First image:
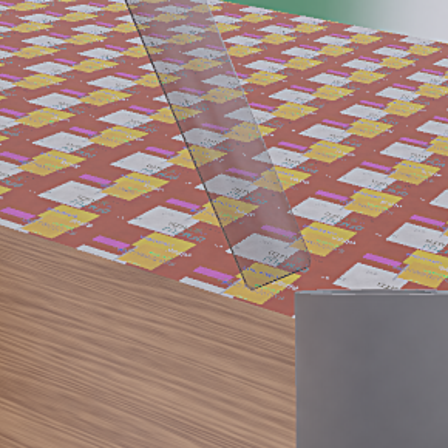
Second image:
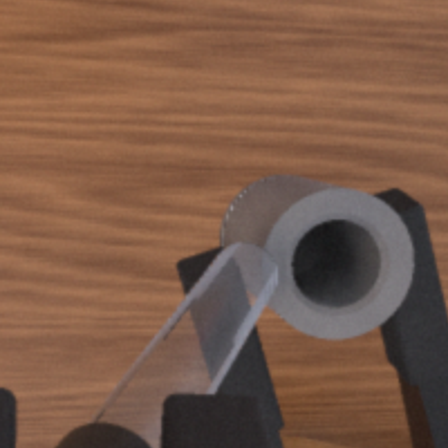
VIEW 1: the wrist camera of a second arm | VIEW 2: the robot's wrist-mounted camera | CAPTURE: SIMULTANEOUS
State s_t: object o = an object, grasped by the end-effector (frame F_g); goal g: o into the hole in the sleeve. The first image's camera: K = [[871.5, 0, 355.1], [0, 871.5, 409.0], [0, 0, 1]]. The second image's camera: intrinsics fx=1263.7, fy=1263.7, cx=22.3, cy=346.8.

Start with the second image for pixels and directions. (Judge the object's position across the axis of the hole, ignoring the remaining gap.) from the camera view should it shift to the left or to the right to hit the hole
to the right

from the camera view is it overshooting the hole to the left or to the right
to the left

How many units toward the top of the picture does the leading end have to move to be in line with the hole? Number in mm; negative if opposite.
1.1

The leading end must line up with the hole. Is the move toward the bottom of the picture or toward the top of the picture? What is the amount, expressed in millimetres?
up, 1.1 mm

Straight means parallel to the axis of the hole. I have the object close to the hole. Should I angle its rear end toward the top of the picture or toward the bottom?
Top

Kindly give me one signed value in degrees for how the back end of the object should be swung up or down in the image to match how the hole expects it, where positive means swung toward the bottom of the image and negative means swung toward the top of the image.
-10°

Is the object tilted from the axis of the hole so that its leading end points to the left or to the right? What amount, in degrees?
right, 20°

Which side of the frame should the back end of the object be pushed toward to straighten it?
Right
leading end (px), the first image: x=281, y=277
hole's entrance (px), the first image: x=379, y=291
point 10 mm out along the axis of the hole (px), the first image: x=379, y=217
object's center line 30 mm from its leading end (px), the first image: x=194, y=70
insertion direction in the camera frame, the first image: [0.00, 0.99, 0.17]
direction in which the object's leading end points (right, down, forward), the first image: [0.37, 0.91, 0.19]
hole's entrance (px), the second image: x=337, y=264
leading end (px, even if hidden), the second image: x=246, y=272
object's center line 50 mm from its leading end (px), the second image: x=166, y=390
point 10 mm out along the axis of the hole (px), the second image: x=353, y=272
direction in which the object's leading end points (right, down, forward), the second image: [0.34, -0.33, 0.88]
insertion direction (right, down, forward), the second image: [0.01, -0.18, 0.98]
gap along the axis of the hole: 1.8 mm
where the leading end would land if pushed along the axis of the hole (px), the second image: x=244, y=271
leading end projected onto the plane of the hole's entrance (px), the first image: x=281, y=290
